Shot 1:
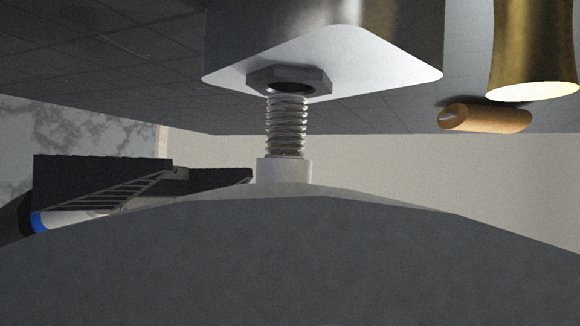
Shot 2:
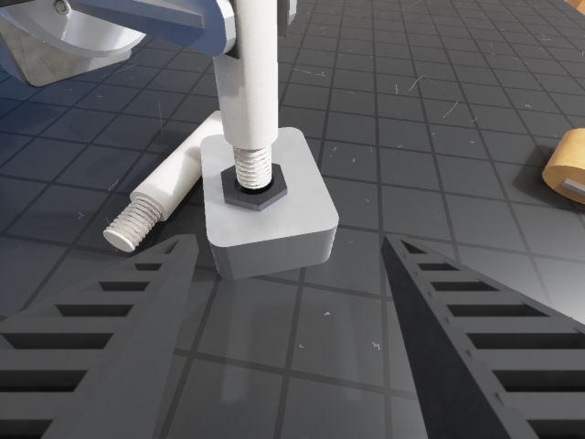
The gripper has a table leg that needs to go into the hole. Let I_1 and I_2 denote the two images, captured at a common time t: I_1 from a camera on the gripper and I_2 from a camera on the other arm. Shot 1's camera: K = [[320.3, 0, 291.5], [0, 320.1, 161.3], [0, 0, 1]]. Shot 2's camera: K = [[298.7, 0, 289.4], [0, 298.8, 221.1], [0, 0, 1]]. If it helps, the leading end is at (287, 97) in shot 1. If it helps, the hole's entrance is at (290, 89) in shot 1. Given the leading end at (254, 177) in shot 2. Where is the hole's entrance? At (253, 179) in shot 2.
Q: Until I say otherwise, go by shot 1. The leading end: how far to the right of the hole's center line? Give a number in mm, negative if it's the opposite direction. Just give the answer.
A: -1

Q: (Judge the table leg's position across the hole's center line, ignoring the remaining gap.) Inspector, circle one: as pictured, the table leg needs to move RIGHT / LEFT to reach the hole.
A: Right

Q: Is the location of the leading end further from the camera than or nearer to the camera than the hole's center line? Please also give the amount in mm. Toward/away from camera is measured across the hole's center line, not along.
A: further, 2 mm
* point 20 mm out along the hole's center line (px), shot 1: (287, 141)
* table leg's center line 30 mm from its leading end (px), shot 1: (283, 176)
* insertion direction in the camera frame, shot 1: [0.05, -1.00, 0.04]
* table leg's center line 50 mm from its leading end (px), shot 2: (245, 63)
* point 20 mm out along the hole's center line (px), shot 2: (250, 144)
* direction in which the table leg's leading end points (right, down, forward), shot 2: [-0.04, 0.63, 0.77]
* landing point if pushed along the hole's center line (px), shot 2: (254, 182)
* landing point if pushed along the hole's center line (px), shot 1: (288, 90)

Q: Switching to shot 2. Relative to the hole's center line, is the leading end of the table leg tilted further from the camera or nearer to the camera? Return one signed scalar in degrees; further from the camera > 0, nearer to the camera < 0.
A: 0
